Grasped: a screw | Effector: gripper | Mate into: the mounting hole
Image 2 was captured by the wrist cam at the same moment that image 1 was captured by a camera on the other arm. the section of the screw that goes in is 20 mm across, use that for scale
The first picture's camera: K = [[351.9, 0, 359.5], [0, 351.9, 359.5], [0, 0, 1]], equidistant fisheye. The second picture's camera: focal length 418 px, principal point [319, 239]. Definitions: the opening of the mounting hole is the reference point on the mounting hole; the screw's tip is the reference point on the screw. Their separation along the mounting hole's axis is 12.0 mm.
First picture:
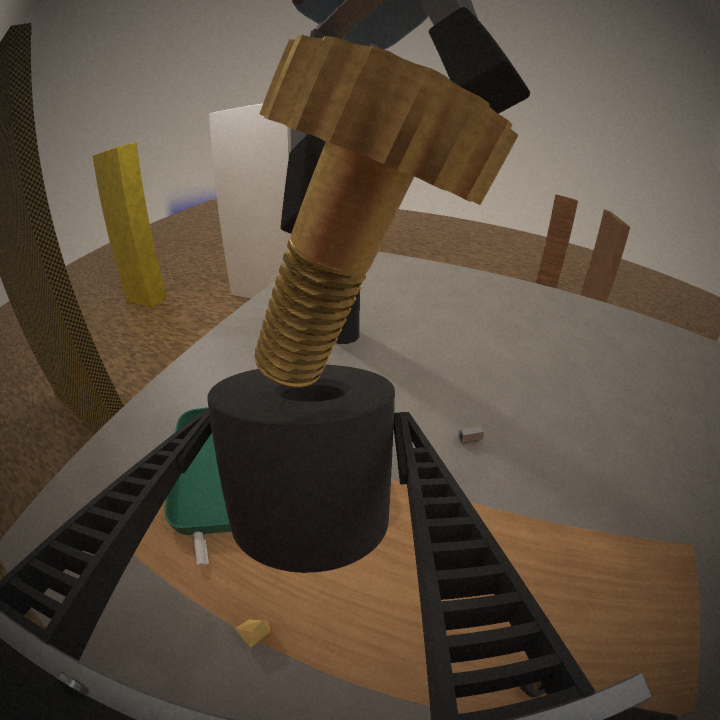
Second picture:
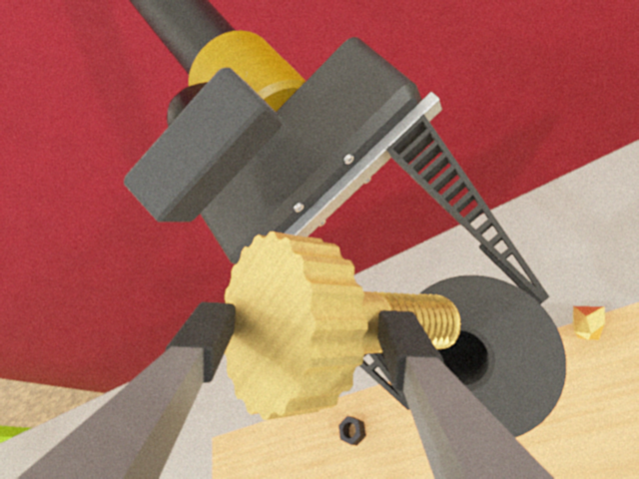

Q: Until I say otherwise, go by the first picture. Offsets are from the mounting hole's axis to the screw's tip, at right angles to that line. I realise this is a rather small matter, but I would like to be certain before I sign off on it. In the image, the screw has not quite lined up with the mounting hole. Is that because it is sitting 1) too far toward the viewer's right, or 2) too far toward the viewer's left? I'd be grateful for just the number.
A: 2

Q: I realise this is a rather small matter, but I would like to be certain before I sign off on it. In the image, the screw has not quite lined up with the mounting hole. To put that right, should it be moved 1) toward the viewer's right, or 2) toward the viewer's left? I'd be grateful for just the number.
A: 1

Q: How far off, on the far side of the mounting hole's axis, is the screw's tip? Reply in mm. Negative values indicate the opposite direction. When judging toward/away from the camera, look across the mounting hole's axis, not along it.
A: -14.1

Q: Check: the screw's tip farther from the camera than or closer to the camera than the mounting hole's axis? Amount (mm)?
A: closer, 14.1 mm

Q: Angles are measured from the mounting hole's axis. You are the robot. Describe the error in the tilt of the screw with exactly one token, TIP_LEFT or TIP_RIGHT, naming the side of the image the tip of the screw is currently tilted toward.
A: TIP_LEFT

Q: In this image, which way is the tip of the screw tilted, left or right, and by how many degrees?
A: Left, 18 degrees

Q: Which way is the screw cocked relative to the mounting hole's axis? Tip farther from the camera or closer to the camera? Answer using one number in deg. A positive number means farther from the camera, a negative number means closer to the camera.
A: 28

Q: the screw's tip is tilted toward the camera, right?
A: no
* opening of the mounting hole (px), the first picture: [312, 388]
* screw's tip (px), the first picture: [287, 363]
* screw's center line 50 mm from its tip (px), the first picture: [355, 191]
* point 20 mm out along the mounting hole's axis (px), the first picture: [311, 327]
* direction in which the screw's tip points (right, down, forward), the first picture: [-0.38, 0.73, 0.57]
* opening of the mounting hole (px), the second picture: [460, 358]
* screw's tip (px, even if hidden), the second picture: [438, 321]
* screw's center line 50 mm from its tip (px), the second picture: [334, 321]
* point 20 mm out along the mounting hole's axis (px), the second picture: [458, 366]
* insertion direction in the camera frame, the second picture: [0.34, 0.12, 0.93]
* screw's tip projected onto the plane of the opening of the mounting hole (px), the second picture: [441, 320]
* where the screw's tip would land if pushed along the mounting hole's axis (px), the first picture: [290, 404]

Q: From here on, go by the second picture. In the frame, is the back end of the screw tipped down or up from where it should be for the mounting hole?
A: up

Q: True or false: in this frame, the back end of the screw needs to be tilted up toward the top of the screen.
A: False

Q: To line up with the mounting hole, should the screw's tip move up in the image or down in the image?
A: down

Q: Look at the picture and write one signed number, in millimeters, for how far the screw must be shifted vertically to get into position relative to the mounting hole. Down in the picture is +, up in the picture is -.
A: +14.4 mm
